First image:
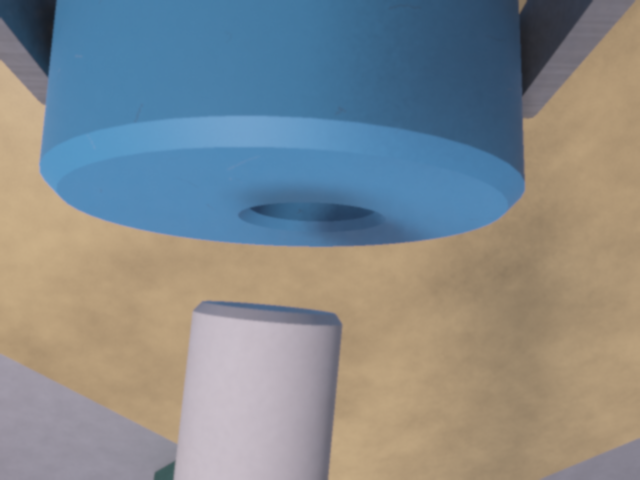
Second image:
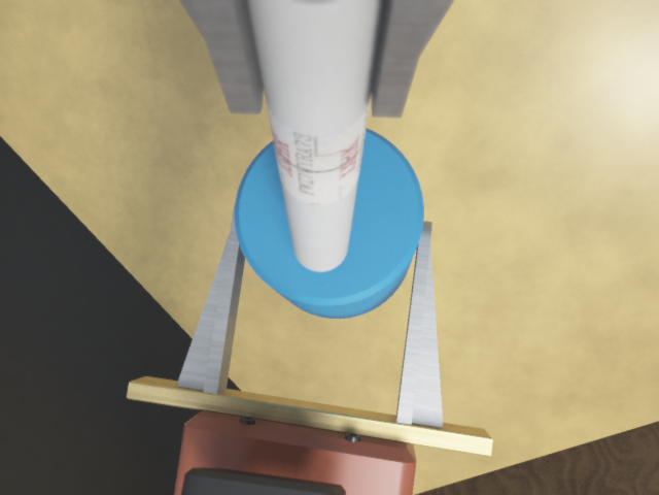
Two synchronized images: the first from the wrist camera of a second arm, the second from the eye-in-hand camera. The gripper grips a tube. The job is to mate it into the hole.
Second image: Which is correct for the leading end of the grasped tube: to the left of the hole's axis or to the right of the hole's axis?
right
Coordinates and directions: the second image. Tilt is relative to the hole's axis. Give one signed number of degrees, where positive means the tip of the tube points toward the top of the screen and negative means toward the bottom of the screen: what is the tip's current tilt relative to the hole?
-4.2
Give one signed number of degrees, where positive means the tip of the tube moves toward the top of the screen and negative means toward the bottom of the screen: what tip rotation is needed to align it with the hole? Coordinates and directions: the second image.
4.2
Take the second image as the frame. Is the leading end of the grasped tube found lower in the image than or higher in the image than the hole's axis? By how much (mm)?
17.3 mm lower
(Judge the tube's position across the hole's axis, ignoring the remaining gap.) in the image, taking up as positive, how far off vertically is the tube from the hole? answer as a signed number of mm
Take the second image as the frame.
-17.3 mm
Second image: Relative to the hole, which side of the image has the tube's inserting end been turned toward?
Left
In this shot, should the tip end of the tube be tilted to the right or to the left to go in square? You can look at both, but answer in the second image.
It should be tilted to the right.
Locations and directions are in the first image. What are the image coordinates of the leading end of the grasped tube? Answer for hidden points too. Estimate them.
[269, 307]
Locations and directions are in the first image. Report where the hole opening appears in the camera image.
[312, 219]
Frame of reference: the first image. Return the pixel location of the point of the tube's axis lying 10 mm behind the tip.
[259, 403]
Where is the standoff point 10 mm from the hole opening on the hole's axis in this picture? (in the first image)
[310, 291]
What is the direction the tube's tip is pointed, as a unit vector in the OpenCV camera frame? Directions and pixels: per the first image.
[0.10, -0.99, 0.08]
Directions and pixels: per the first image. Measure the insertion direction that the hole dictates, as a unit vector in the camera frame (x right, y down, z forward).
[0.02, -0.99, 0.16]
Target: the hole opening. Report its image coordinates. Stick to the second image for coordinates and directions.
[318, 200]
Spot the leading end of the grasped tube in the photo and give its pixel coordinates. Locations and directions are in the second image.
[320, 245]
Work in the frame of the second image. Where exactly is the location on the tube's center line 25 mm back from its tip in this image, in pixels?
[320, 218]
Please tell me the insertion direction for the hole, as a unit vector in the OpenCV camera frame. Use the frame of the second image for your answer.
[0.07, 0.20, 0.98]
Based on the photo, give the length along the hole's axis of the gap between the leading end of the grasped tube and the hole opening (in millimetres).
13.0
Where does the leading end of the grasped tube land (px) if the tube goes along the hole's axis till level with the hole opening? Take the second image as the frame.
[324, 254]
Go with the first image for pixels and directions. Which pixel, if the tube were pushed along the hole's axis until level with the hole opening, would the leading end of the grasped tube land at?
[274, 187]
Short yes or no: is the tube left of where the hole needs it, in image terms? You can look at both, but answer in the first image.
Yes
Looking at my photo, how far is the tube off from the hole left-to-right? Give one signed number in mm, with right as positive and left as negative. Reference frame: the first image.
-4.7 mm
